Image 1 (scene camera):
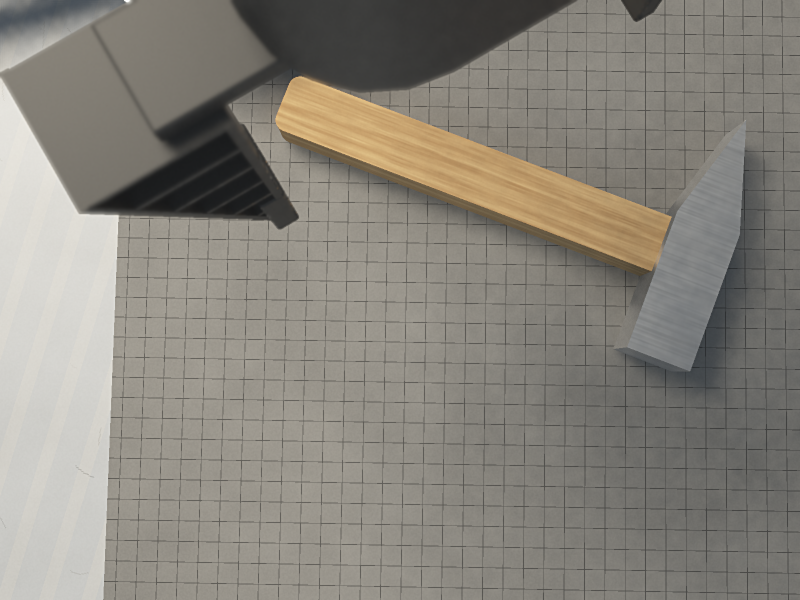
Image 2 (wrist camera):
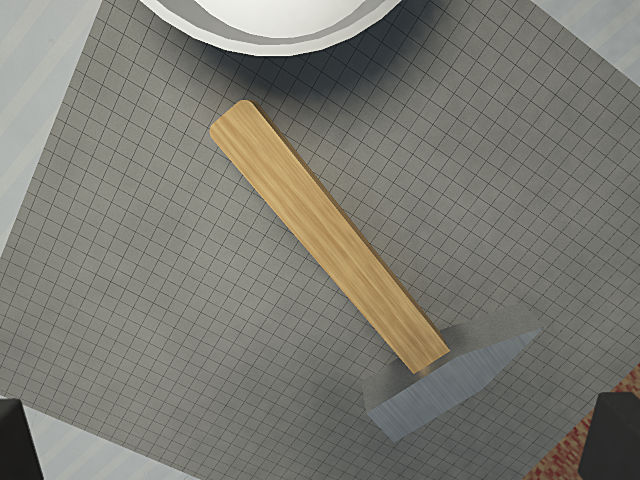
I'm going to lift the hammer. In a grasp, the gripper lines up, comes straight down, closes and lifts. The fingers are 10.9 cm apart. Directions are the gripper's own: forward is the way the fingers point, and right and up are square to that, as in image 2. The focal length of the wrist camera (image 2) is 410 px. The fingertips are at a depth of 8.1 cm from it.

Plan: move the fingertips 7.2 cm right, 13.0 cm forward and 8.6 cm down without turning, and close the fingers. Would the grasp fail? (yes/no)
no
